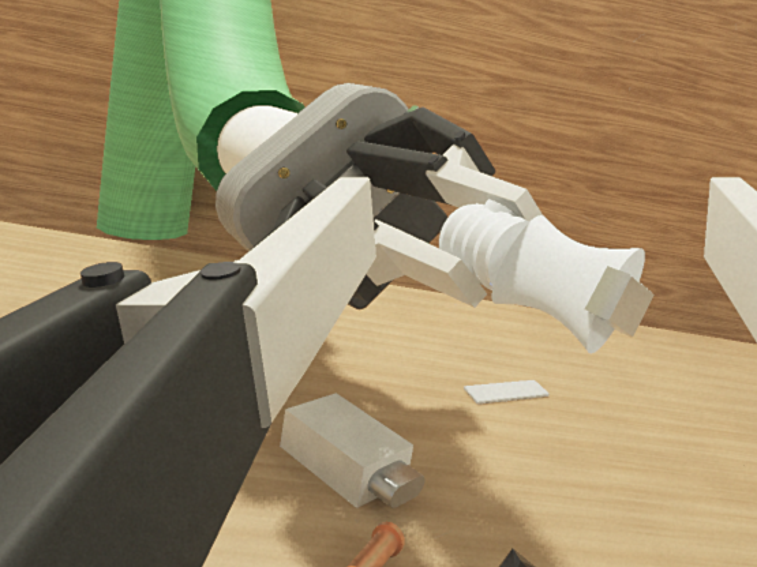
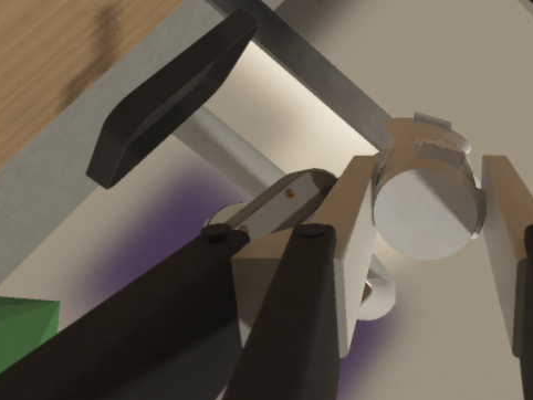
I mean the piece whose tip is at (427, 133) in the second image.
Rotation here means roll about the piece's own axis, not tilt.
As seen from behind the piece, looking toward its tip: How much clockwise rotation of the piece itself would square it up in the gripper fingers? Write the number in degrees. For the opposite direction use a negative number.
-17
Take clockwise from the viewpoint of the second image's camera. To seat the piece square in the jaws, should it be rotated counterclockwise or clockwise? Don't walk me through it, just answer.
counterclockwise
